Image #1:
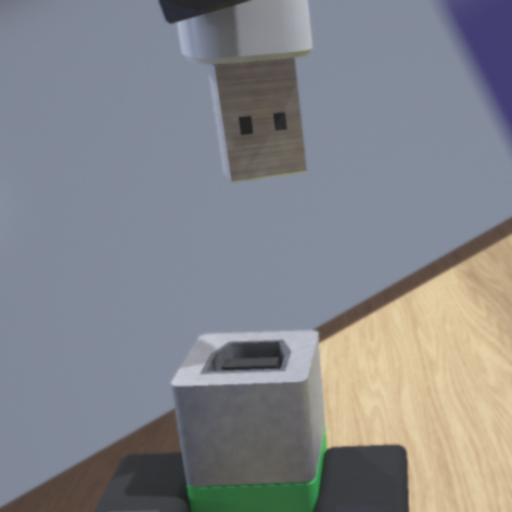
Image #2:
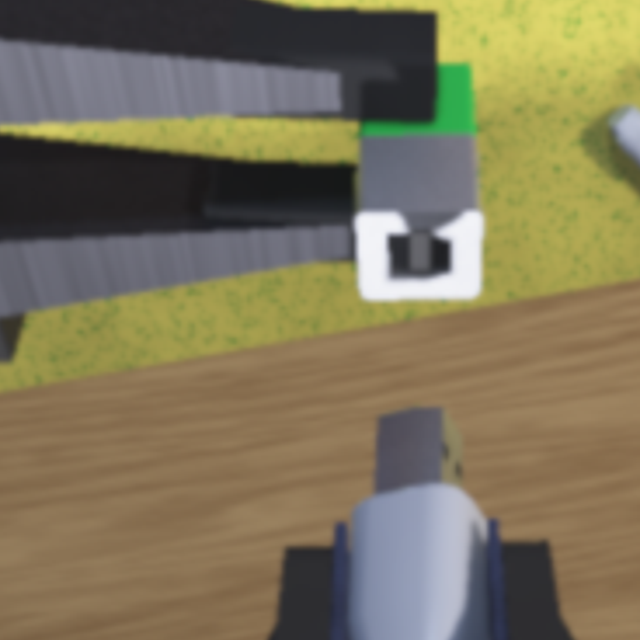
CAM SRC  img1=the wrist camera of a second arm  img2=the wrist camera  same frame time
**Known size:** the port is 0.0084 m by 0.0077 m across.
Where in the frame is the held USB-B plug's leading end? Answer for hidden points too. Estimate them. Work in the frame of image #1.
[262, 171]

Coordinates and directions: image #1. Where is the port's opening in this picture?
[249, 356]

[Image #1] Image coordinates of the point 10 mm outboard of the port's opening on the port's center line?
[240, 276]

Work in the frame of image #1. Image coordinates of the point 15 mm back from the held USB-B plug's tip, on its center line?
[243, 25]

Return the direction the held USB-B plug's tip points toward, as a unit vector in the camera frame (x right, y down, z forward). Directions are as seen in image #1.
[0.05, 0.92, 0.38]

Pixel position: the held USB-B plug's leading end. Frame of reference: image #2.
[422, 426]

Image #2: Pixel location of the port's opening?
[419, 256]

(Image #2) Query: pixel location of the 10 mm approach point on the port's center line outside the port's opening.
[421, 321]

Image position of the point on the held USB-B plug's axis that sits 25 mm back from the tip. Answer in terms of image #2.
[417, 627]

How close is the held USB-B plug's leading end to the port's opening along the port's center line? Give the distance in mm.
22 mm

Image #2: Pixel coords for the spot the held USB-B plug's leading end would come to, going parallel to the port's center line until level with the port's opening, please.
[418, 276]

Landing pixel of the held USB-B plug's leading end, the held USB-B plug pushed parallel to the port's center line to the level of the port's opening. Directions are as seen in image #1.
[280, 355]

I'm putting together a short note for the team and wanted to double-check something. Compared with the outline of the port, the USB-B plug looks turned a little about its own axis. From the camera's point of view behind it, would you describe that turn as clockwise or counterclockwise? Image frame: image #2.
Counterclockwise

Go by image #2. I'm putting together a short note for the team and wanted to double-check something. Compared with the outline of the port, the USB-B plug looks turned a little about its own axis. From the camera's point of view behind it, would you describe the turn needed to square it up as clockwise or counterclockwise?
Clockwise

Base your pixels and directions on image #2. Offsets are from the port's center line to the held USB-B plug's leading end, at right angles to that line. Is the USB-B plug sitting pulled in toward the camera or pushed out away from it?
Pushed out away from the camera, 4 mm.

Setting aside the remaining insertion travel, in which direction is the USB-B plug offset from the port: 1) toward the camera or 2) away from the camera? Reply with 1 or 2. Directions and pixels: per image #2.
2

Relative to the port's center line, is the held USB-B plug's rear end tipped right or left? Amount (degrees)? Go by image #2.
left, 2°

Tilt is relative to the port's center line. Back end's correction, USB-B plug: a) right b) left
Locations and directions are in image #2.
a

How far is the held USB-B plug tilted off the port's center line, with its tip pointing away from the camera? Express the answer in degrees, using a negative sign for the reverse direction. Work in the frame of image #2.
1
